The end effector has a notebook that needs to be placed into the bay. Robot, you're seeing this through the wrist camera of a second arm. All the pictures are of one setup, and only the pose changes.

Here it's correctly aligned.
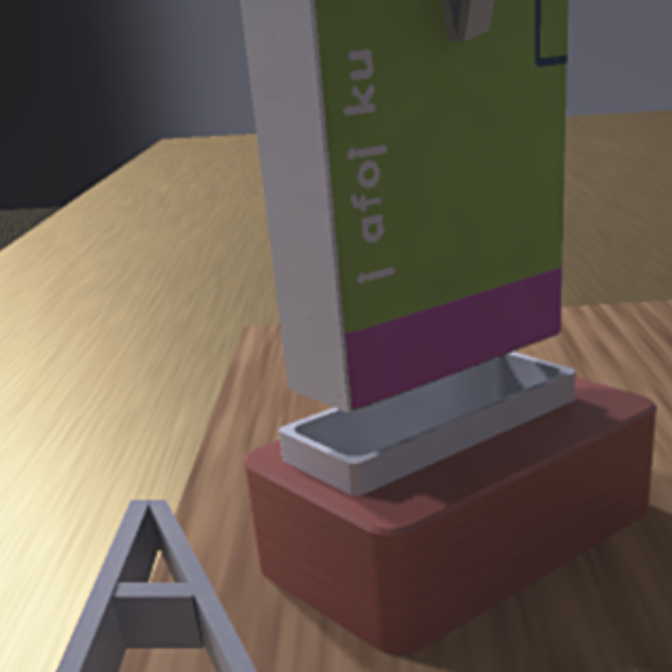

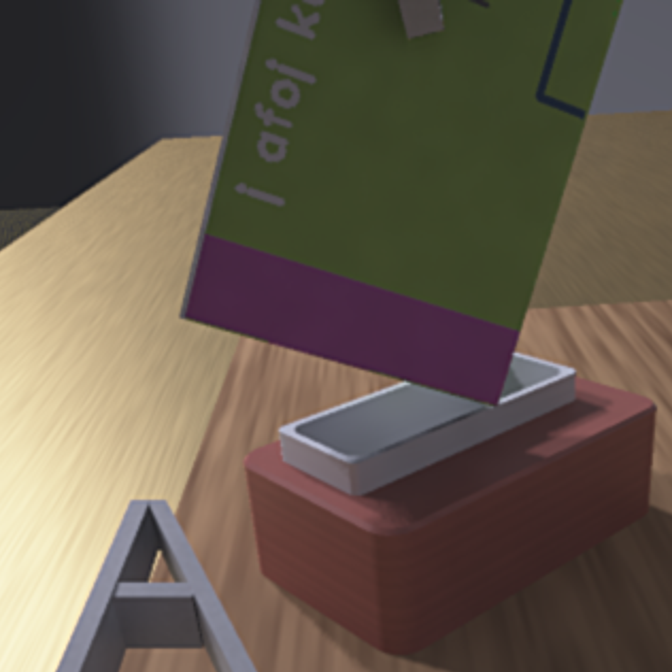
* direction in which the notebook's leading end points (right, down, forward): [-0.28, 0.94, 0.18]

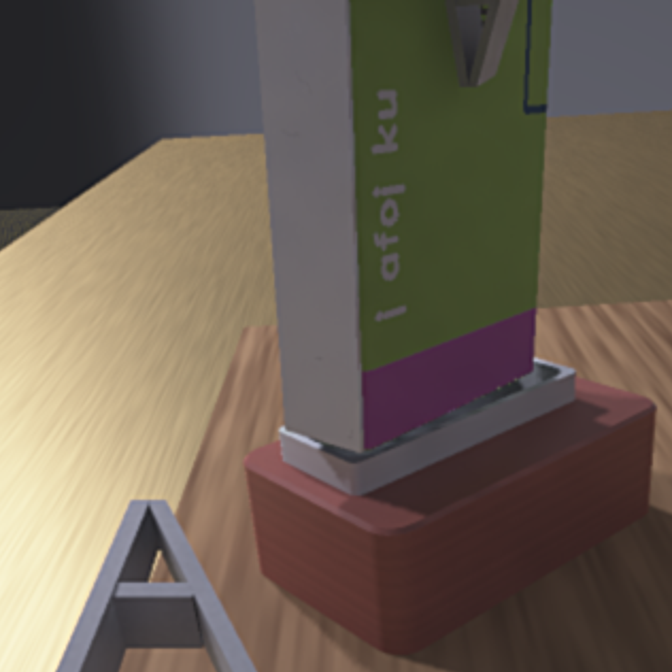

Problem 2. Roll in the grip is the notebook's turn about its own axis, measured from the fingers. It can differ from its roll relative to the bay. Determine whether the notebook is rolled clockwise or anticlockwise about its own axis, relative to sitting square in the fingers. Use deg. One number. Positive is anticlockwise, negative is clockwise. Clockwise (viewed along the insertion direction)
0
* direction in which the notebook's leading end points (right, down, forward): [0.00, 0.90, 0.44]

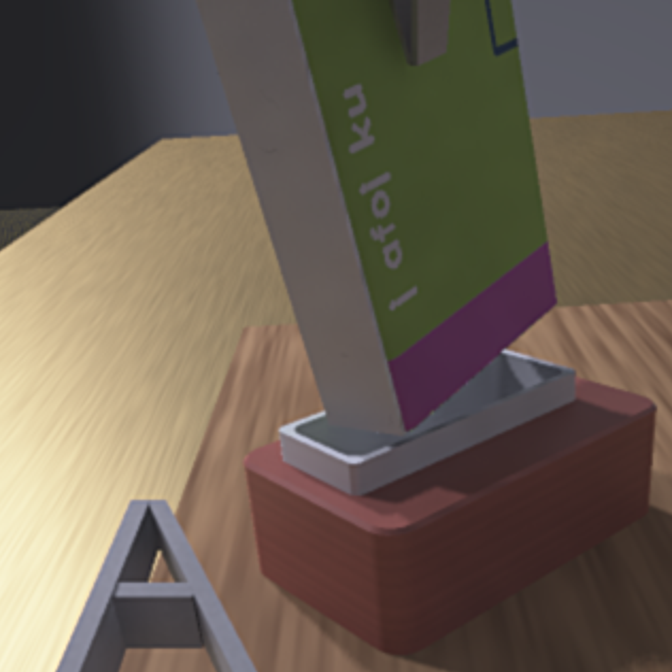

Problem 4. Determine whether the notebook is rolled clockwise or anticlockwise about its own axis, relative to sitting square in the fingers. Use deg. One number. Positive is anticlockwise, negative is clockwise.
+22
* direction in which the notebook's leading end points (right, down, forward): [0.22, 0.82, 0.53]

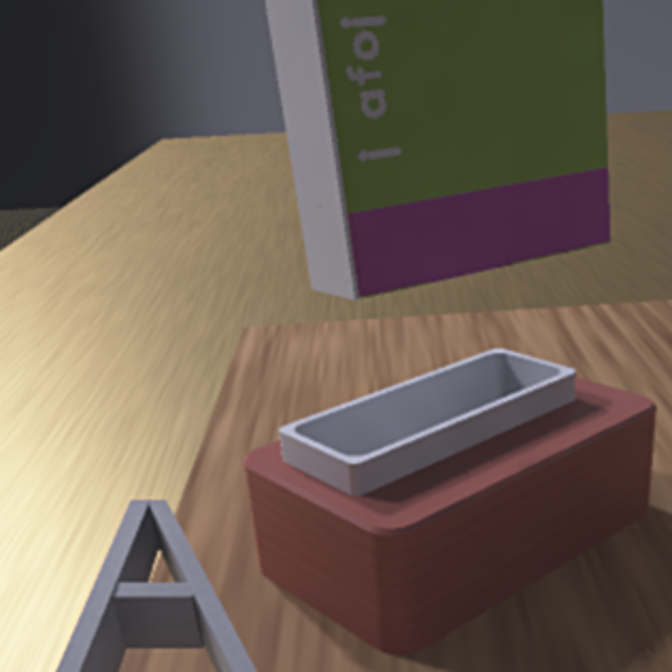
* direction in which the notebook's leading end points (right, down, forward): [0.11, 0.91, 0.40]

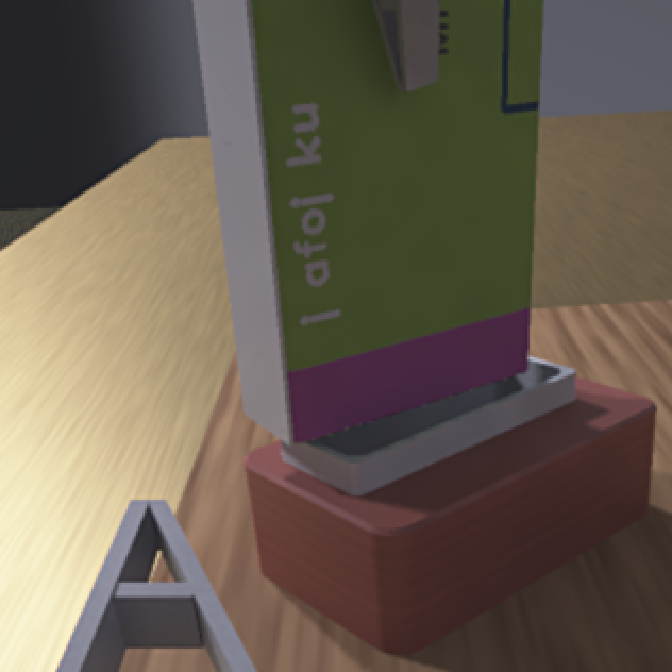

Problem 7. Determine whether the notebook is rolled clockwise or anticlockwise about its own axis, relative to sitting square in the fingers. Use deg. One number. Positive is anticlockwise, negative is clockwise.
+11
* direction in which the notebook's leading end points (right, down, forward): [0.02, 0.86, 0.51]

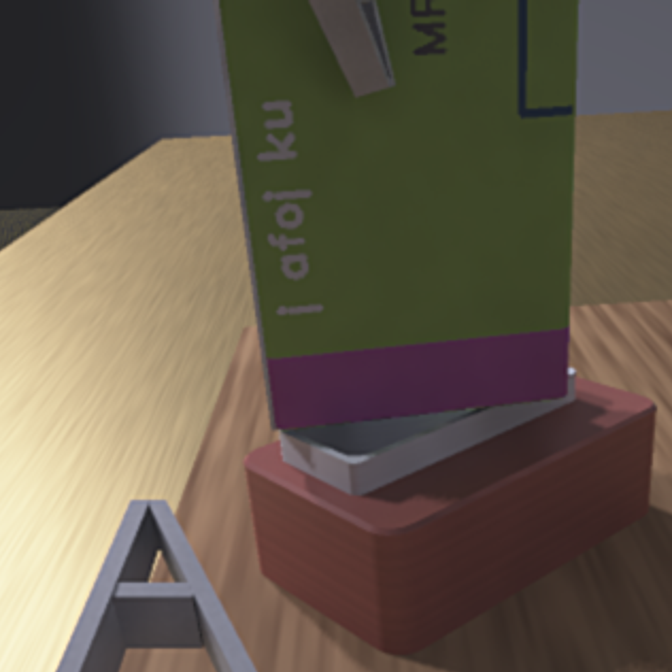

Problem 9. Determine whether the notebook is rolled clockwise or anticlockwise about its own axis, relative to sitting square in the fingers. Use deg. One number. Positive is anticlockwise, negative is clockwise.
+24
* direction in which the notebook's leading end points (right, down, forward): [0.05, 0.88, 0.48]

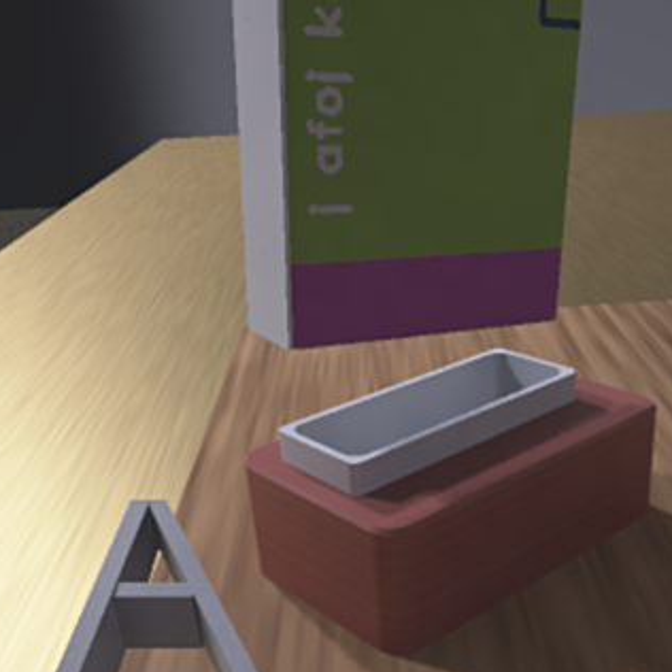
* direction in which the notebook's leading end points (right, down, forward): [-0.03, 0.92, 0.40]
